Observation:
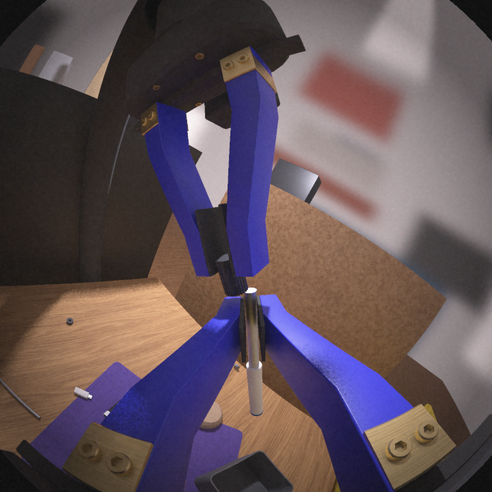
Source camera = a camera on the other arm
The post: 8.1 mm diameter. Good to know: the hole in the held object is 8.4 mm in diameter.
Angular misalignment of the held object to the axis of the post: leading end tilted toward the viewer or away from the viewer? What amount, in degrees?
2° away
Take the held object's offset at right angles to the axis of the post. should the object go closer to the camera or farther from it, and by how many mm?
farther from the camera, 4 mm
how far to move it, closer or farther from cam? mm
farther, 4 mm
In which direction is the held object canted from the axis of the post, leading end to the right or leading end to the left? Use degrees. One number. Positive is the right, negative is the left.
10
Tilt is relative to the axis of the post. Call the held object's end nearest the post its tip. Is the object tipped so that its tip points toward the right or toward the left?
Its tip points toward the right.
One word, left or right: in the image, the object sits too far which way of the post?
left
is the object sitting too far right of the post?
no
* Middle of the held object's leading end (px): (236, 290)
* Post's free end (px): (249, 290)
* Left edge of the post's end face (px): (243, 290)
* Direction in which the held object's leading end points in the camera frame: [0.23, 0.94, 0.25]
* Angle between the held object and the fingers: 5°
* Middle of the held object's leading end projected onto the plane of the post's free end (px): (237, 294)
